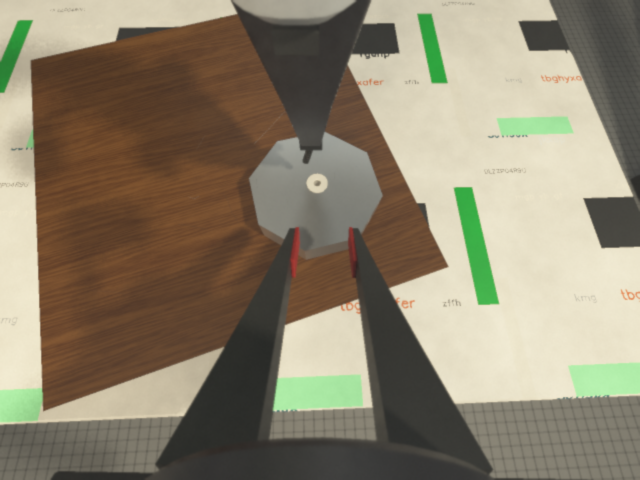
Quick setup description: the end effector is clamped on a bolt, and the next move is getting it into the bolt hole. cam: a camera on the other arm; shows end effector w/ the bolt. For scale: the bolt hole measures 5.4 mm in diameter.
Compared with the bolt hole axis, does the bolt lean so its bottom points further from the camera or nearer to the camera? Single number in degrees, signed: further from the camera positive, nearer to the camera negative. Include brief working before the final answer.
Bottom at (305, 161)
10 mm back along its center line: (308, 153)
If it were straight, that would be at (305, 152)
The difference has a component of 0.3 px nearer to the camera
At about 1.24 px/mm, that's 0.3 / 1.24 = 0.2 mm
Its rear end leans asin(0.2 / 10) = 1° that way, so its bottom points further from the camera
So: +1
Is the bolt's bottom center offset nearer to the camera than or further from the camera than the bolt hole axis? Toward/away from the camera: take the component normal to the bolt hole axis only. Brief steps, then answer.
Bottom at (305, 161), bolt hole at (317, 182)
Gap along the axis ≈ 19.4 mm
Pushed straight in, it lands at (306, 175)
Its miss has a component of 7.6 px further from the camera
Scale that way ≈ 1.12 px/mm
Offset = 7.6 / 1.12 = 6.8 mm
So: further
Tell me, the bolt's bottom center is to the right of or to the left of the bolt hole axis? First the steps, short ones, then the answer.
Bottom at (305, 161), bolt hole at (317, 182)
Gap along the axis ≈ 19.4 mm
Pushed straight in, it lands at (306, 175)
Its miss has a component of 10.3 px to the left
Scale that way ≈ 1.28 px/mm
Offset = 10.3 / 1.28 = 8.0 mm
So: left
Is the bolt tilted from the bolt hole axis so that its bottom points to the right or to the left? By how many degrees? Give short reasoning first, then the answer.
Bottom at (305, 161)
10 mm back along its center line: (308, 153)
If it were straight, that would be at (305, 152)
The difference has a component of 3.3 px to the right
At about 1.45 px/mm, that's 3.3 / 1.45 = 2.3 mm
Its rear end leans asin(2.3 / 10) = 13° that way, so its bottom points to the left
So: left, 13 deg
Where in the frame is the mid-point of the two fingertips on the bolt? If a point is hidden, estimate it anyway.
(311, 137)
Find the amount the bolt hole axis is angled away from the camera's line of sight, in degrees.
30 deg
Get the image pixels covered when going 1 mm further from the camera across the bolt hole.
1.1
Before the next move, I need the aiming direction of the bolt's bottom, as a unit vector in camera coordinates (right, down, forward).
[-0.23, 0.30, 0.93]
